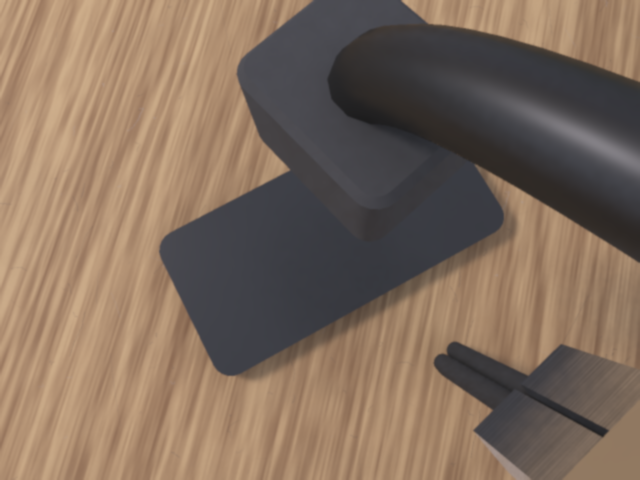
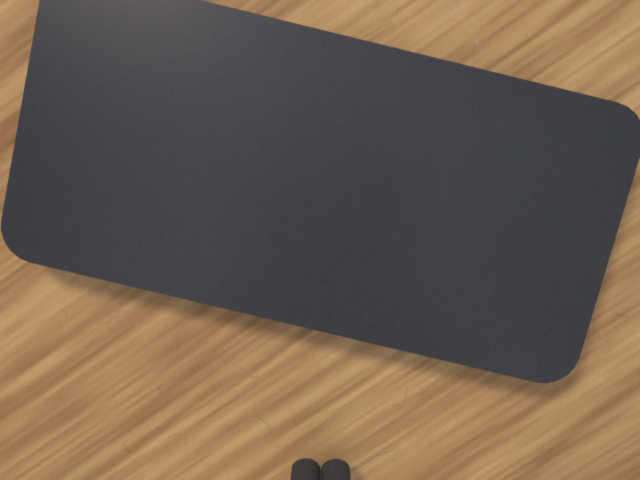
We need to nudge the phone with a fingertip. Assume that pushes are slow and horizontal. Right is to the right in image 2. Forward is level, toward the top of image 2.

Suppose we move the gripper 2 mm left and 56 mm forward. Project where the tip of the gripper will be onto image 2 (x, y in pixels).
(310, 248)

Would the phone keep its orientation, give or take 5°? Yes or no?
Yes
